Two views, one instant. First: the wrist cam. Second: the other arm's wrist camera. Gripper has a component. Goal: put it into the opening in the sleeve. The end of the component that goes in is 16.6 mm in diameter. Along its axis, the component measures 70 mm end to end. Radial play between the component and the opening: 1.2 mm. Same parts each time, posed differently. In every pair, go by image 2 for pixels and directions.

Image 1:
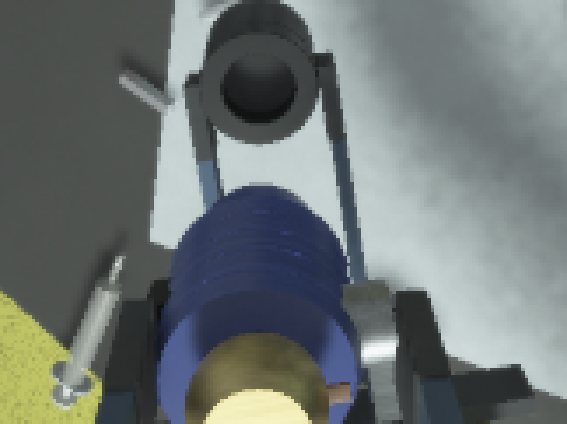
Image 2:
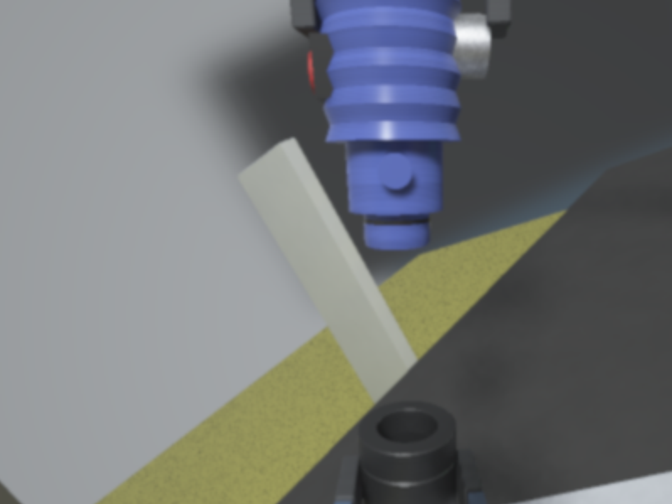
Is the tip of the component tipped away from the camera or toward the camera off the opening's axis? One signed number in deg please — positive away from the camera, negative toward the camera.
-1.6
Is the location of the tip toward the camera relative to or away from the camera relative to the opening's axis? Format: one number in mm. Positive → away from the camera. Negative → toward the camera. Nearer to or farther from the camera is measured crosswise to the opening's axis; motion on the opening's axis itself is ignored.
-8
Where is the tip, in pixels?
(397, 244)
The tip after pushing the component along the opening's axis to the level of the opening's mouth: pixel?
(405, 440)
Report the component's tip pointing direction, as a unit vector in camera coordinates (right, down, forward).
[0.01, 0.95, 0.30]

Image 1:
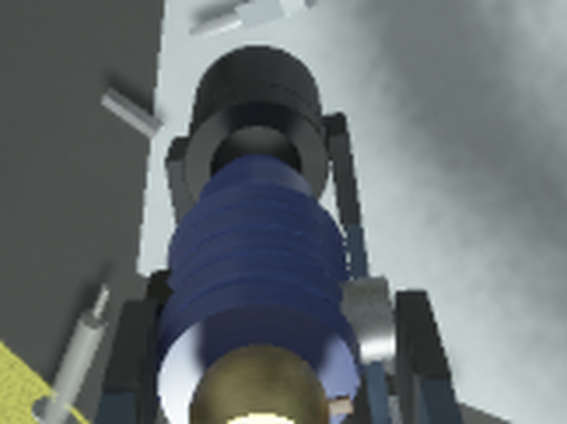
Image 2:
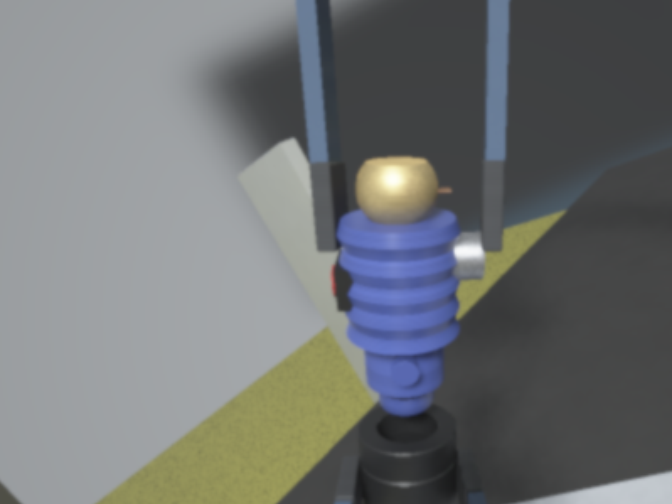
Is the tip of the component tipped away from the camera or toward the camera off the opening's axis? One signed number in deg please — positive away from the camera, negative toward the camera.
+5.6
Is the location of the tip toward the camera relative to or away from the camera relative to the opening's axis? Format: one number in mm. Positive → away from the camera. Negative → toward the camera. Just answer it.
0
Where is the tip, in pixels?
(406, 399)
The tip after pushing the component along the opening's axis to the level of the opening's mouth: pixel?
(407, 425)
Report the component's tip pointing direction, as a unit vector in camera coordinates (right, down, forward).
[0.01, 0.91, 0.42]

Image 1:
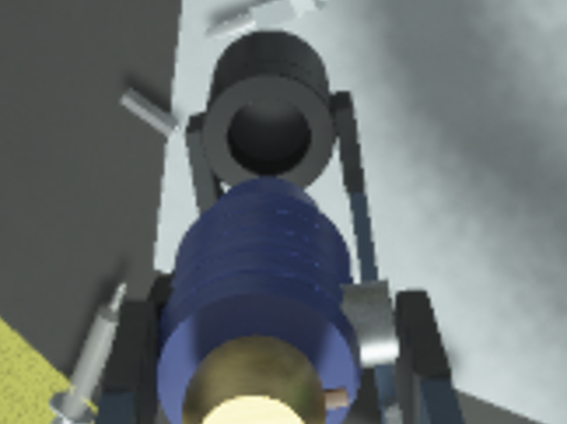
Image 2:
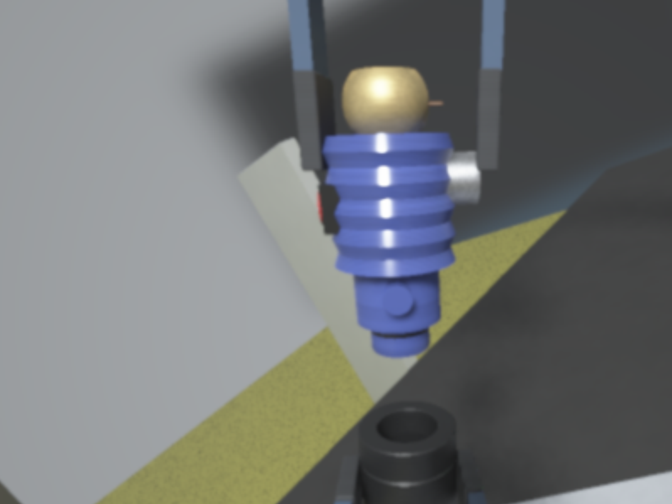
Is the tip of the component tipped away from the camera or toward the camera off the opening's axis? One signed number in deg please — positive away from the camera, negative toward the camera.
+0.2
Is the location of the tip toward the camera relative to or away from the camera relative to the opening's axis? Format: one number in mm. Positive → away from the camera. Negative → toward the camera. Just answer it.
-5
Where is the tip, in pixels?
(401, 346)
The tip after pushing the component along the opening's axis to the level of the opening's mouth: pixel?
(404, 433)
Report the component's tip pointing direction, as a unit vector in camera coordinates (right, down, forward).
[0.03, 0.94, 0.33]

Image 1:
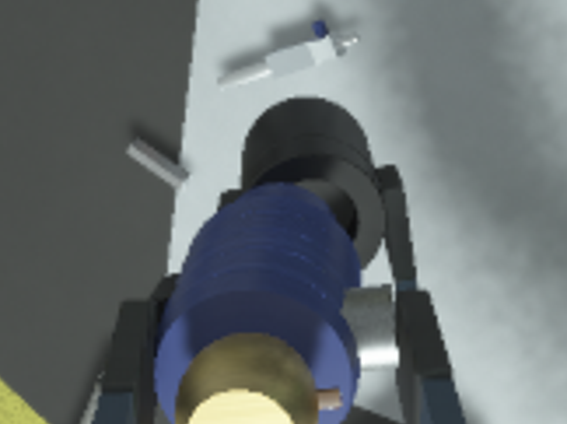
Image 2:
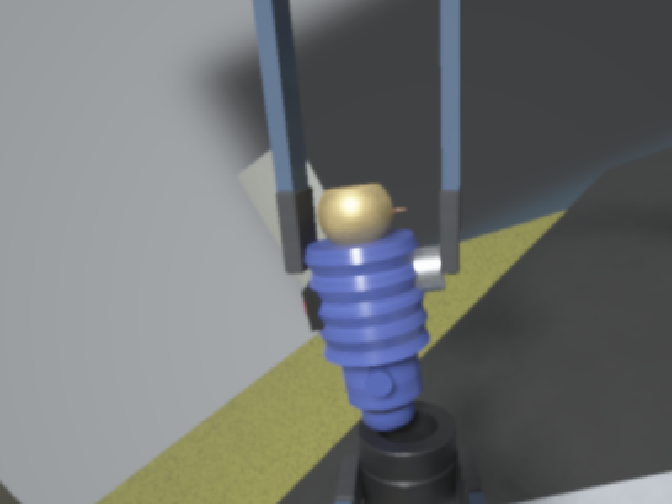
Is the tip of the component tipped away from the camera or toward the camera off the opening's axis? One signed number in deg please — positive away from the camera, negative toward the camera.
-1.1
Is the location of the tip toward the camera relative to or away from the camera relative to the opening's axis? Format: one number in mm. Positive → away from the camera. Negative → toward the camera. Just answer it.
+3
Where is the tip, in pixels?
(389, 415)
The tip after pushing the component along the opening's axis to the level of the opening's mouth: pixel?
(389, 421)
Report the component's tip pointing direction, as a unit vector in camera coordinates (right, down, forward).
[0.11, 0.94, 0.32]

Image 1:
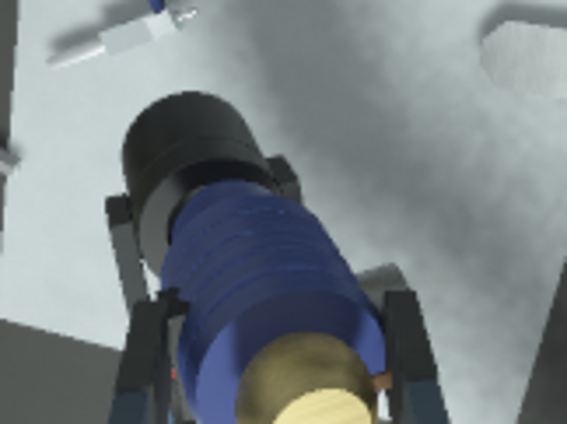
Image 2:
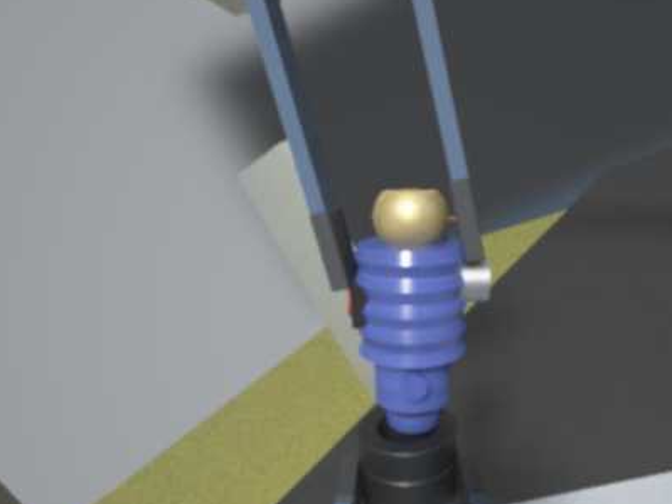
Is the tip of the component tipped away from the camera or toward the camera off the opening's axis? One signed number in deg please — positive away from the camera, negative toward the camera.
-1.7
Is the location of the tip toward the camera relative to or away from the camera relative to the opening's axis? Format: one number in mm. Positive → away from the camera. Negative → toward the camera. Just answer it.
+2
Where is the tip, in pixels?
(413, 420)
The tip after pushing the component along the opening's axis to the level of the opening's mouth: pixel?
(413, 421)
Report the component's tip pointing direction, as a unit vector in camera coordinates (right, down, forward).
[0.00, 0.95, 0.30]

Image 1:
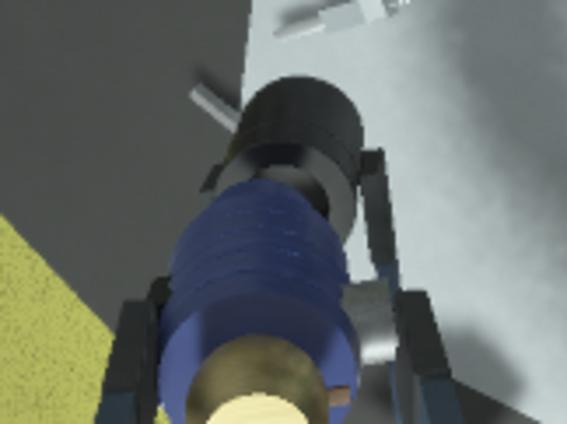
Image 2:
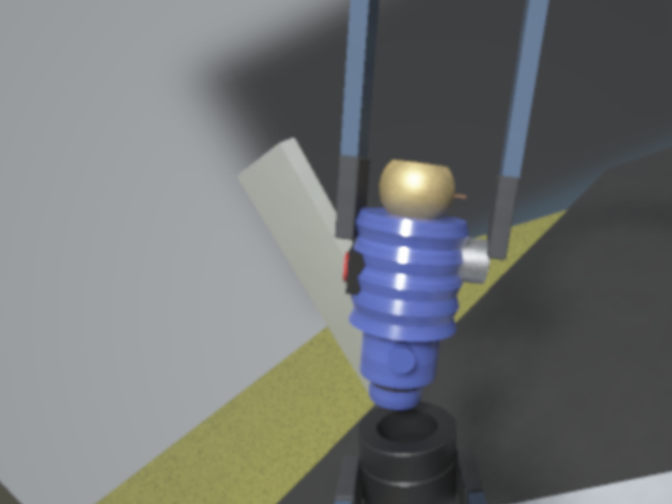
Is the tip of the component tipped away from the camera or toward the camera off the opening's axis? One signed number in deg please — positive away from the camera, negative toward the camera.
-1.9
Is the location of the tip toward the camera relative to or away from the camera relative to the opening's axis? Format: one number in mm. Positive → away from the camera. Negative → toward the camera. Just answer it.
+3
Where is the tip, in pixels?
(395, 397)
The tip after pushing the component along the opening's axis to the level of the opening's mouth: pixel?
(396, 420)
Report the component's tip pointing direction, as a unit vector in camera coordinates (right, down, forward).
[-0.12, 0.95, 0.28]
